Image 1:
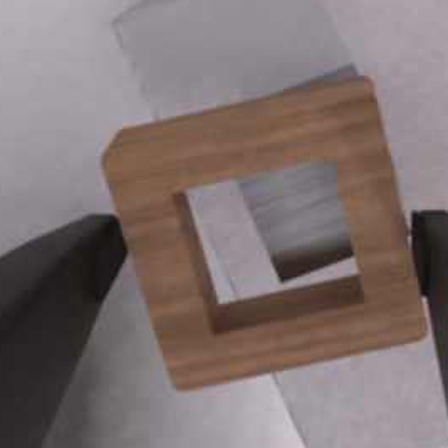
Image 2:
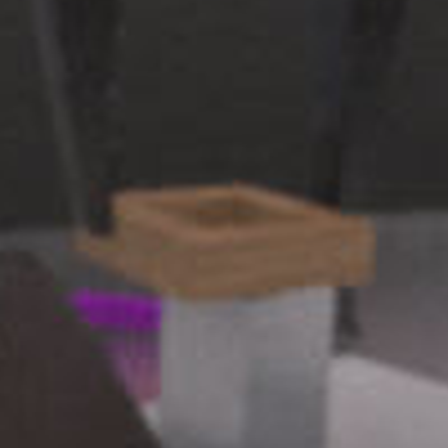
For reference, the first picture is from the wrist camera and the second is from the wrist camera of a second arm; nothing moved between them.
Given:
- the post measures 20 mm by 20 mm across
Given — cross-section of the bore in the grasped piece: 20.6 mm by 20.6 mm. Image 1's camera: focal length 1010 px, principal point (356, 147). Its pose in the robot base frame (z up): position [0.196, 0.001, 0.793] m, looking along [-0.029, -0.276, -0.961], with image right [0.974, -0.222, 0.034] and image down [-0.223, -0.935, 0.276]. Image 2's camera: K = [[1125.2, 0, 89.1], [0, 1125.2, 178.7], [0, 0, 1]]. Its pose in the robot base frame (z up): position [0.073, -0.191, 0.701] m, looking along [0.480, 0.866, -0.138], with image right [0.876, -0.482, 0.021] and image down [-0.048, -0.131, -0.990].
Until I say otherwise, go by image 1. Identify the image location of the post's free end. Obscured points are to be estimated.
(320, 197)
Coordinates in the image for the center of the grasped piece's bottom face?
(272, 222)
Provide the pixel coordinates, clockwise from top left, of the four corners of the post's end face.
(225, 159), (361, 107), (411, 235), (280, 283)
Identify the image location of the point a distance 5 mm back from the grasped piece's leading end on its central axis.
(271, 236)
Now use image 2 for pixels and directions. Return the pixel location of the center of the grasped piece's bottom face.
(218, 265)
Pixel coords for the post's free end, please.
(248, 280)
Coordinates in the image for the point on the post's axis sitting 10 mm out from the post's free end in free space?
(250, 221)
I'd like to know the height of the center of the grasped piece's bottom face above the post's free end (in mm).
3.4 mm
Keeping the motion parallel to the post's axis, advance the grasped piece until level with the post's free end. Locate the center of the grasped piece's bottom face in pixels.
(217, 285)
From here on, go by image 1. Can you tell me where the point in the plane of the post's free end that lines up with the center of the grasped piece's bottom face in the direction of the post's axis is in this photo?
(274, 214)
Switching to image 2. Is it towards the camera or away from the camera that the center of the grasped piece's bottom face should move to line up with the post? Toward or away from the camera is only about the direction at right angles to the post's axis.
Away
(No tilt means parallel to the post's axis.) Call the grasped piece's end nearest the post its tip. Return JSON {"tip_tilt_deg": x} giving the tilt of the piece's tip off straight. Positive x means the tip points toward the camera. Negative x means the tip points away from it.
{"tip_tilt_deg": -2}
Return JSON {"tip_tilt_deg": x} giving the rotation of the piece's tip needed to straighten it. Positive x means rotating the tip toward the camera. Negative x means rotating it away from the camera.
{"tip_tilt_deg": 2}
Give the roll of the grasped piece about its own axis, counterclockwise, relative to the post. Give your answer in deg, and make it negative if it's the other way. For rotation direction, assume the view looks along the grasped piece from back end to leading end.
-8
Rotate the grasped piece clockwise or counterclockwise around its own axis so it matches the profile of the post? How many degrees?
Counterclockwise, 8°
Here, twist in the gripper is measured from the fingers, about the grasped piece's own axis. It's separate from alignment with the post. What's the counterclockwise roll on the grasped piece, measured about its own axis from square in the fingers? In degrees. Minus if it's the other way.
12
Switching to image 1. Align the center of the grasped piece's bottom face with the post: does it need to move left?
No
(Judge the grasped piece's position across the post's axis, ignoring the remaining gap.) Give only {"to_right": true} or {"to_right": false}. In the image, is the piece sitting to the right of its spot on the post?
{"to_right": false}
